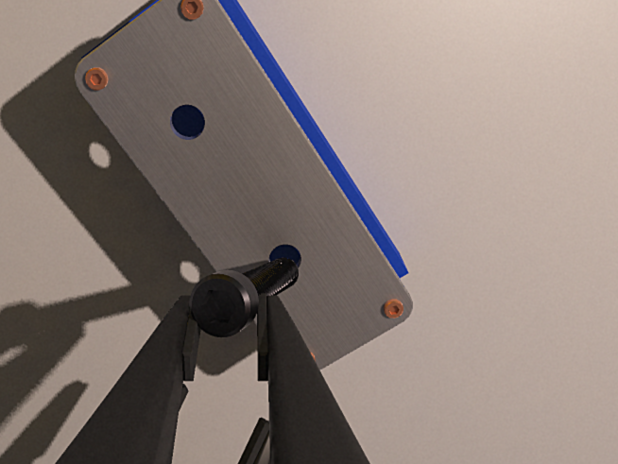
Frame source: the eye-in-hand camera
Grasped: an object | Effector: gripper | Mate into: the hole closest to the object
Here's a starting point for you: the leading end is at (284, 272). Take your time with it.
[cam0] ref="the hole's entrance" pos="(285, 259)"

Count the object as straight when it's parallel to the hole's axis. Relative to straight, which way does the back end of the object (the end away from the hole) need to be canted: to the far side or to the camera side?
Far side
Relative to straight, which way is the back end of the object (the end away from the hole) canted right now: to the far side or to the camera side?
Camera side
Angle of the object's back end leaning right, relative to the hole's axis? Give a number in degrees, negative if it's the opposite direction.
-15.7
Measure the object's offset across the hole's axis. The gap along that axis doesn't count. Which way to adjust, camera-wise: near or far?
Near.
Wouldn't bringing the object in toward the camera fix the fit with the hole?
Yes
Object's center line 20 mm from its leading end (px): (261, 284)
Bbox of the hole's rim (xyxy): [268, 244, 301, 274]
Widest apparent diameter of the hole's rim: 32 px
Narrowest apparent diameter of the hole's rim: 30 px
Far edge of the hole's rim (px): (286, 274)
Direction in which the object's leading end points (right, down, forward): [0.30, -0.15, 0.94]
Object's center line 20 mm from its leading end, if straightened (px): (287, 305)
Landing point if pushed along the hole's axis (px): (283, 263)
